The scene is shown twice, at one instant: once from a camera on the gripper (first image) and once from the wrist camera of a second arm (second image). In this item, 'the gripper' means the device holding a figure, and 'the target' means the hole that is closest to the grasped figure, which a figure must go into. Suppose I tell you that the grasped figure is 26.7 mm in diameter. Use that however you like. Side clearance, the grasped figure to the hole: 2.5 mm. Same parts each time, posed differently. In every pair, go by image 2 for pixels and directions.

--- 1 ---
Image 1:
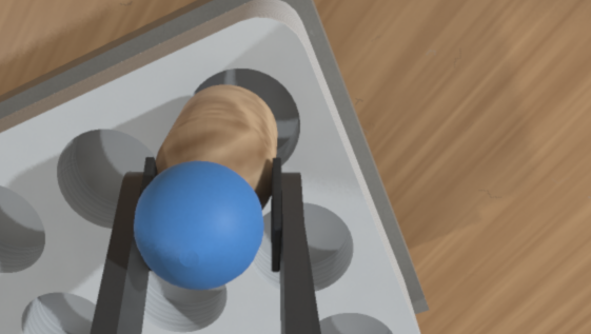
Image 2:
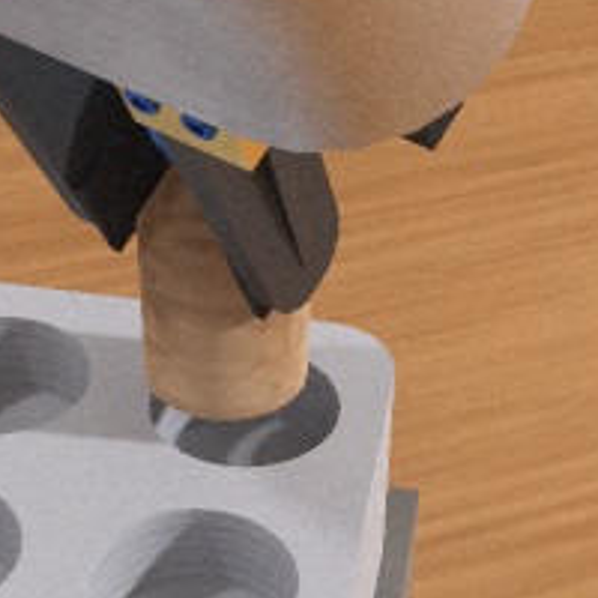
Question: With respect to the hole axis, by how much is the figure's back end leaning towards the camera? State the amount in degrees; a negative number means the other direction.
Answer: 0

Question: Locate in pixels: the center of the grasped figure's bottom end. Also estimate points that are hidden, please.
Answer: [226, 370]

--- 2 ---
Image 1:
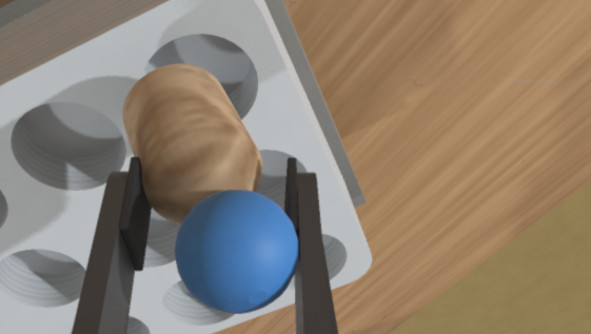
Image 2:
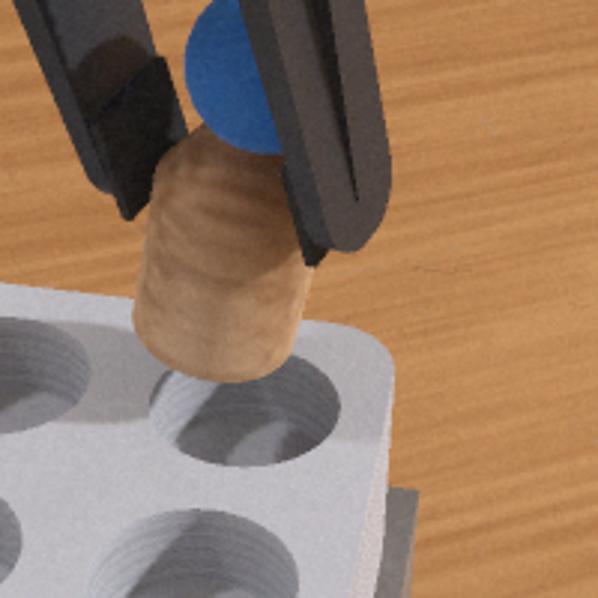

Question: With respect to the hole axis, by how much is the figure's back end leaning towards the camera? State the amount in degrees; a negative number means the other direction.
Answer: +7

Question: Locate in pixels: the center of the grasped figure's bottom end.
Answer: [213, 326]

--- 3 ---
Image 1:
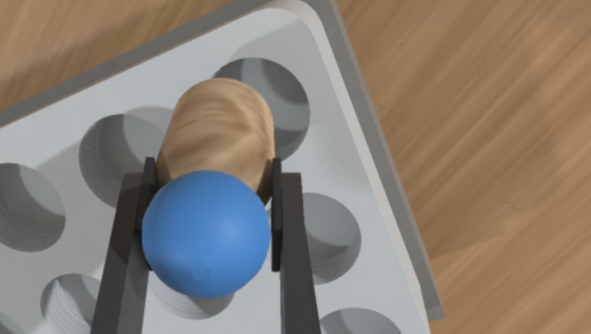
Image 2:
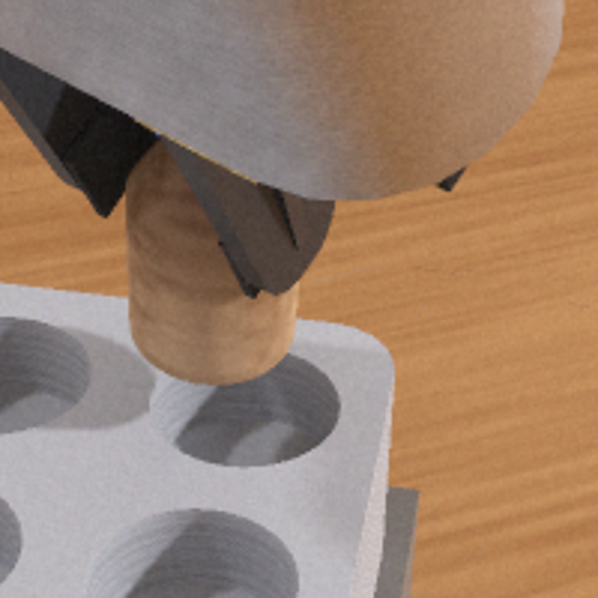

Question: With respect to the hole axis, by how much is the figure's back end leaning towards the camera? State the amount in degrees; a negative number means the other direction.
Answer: +10

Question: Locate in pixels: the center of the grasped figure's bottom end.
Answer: [212, 324]
